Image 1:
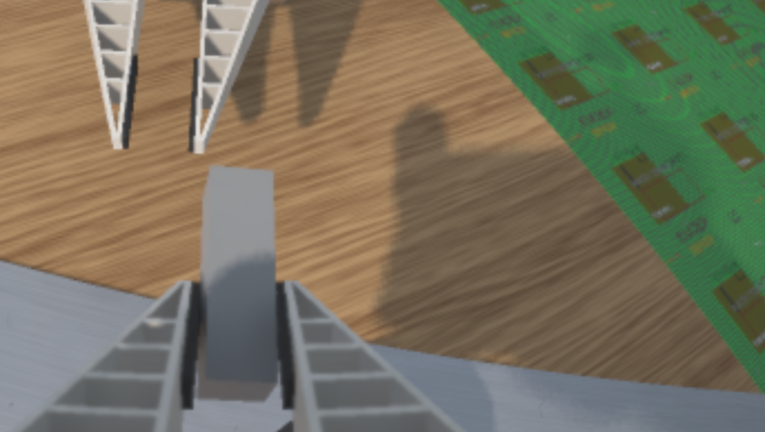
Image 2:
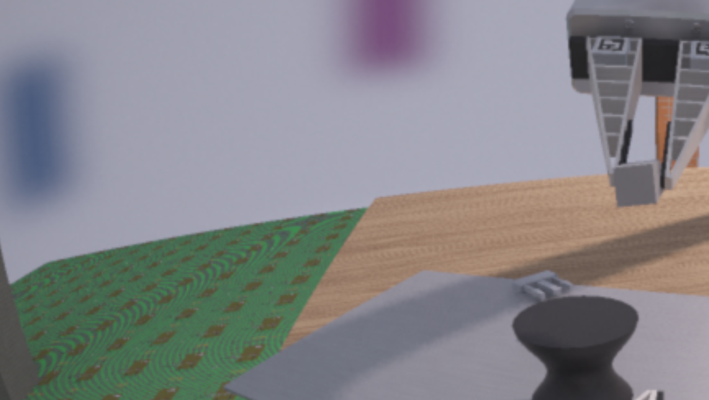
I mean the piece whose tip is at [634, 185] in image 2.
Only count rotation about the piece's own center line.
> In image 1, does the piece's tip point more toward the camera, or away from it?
away
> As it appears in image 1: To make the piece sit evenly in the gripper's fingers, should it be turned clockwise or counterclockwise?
counterclockwise
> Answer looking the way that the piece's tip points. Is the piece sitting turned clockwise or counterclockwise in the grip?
clockwise
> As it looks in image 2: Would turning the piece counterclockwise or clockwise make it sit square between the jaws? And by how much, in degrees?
9.2 degrees clockwise
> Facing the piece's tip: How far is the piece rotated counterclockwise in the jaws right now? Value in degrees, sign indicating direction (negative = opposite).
9.2
